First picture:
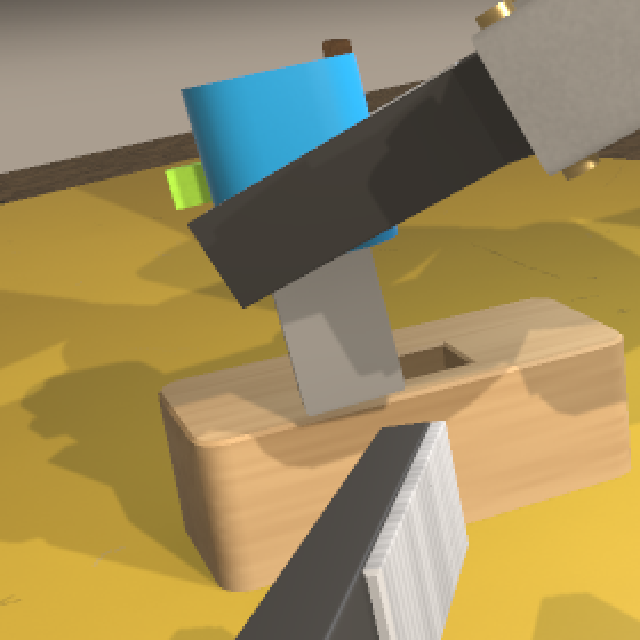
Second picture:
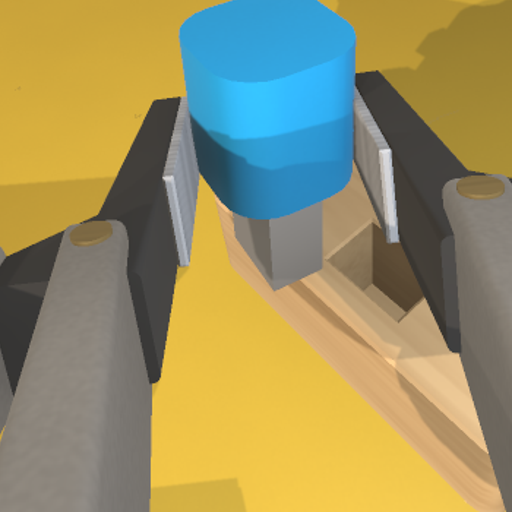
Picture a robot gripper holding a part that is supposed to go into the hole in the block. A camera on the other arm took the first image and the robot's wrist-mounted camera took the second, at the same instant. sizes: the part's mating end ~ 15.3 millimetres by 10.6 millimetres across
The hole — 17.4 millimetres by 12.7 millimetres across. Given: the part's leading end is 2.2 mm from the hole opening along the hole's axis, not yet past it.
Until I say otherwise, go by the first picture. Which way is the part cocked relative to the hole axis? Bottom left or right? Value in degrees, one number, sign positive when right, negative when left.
7

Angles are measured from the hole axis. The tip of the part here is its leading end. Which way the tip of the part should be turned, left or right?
It should be turned to the left.

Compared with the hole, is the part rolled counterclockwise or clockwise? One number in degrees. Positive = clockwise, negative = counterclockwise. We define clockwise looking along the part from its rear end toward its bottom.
11

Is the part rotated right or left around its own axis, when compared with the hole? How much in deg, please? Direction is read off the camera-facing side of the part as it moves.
left, 11°

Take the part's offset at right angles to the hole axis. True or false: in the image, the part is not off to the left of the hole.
False

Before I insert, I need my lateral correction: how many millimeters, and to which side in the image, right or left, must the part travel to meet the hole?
10 mm, right

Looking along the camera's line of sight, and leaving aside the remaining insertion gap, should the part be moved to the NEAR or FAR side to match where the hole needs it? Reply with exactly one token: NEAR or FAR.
FAR

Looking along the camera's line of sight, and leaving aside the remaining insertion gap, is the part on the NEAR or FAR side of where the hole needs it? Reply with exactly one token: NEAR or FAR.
NEAR
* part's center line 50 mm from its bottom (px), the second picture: (264, 33)
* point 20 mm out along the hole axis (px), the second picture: (385, 201)
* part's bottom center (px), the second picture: (277, 254)
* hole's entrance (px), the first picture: (410, 363)
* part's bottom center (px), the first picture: (353, 395)
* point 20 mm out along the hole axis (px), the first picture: (395, 249)

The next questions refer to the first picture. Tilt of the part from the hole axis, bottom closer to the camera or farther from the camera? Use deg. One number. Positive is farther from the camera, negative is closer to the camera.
-6

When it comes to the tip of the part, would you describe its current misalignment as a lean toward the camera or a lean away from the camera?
Toward
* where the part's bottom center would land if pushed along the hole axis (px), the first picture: (355, 409)

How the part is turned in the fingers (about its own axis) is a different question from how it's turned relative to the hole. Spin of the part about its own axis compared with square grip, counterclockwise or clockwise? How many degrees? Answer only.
counterclockwise, 25°
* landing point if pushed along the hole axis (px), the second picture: (278, 261)
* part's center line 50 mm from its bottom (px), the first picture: (267, 72)
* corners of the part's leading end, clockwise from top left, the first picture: (304, 401), (393, 376), (403, 390), (310, 416)
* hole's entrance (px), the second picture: (384, 266)
